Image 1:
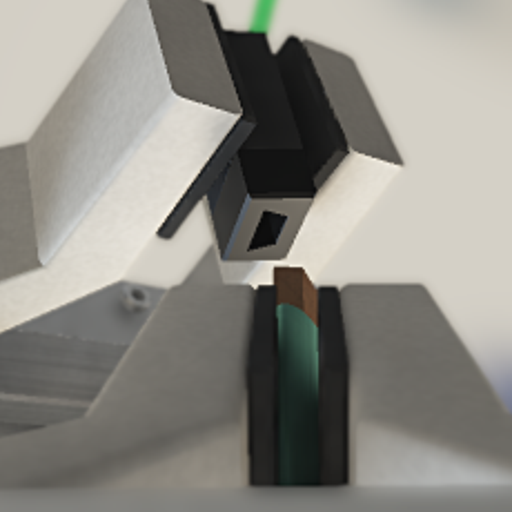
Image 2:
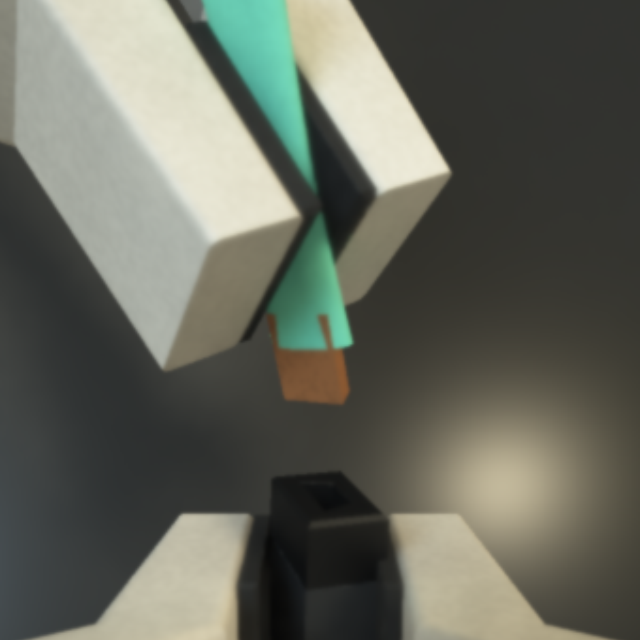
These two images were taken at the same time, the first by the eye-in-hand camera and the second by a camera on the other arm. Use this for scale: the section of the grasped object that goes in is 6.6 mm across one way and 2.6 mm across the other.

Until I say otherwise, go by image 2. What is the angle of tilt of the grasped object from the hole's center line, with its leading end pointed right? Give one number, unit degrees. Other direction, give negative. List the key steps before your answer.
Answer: Leading end at (321, 396)
30 mm back along its center line: (249, 31)
If it were straight, that would be at (334, 28)
The difference has a component of 82.8 px left
At about 12.96 px/mm, that's 82.8 / 12.96 = 6.4 mm
Its back end leans asin(6.4 / 30) = 12° that way, so its leading end points right
Answer: 12
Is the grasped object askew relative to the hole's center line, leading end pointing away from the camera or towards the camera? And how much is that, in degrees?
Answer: 6 degrees away
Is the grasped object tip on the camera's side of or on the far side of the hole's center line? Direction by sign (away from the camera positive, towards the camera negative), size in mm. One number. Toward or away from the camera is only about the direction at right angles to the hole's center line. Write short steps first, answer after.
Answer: Image 2: leading end at (321, 396), hole at (327, 494)
Image 1: leading end at (297, 281), hole at (268, 230)
Let g be the gap along the axis, d the offset away from image 2's camera, and s the offset to the right in image 2
s ≈ -0.8 mm
In image 2 it looks 8.7 mm out along the axis: 0.93 g + 0.38 d = 8.7
In image 1 it looks 5.3 mm out along the axis: 0.83 g - 0.4 d + 0.38 s = 5.3
Solving: g = 8.2 mm, d = 2.9 mm
Answer: 2.9
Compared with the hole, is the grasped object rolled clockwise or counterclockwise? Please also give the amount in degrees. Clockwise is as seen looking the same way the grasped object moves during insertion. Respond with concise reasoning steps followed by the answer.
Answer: Across its leading end, its midline runs from (293, 394) to (351, 399)
Matched to the hole, that would run from (310, 386) to (333, 407)
So it's rolled about 36° counterclockwise
Answer: 36 degrees counterclockwise
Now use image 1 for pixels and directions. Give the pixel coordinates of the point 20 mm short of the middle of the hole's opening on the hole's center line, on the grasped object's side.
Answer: (316, 410)
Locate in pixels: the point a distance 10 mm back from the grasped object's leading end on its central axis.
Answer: (298, 376)
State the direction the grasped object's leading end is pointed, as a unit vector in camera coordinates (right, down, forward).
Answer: [-0.01, -0.77, 0.64]
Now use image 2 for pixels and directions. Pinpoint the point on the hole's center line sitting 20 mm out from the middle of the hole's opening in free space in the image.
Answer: (336, 268)
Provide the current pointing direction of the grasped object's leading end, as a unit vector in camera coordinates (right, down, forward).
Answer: [0.18, 0.90, 0.39]
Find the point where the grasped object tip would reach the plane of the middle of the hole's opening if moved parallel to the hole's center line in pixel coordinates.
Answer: (318, 481)
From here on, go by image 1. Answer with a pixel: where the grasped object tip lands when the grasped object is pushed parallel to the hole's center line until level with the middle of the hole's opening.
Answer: (278, 212)
